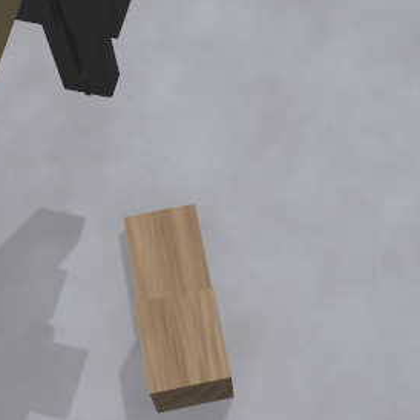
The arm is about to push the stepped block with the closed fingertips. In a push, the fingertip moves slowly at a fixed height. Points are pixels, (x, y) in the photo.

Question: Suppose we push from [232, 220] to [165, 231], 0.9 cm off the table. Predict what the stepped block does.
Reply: It slides, and turns counterclockwise by about 25° (seen from above).
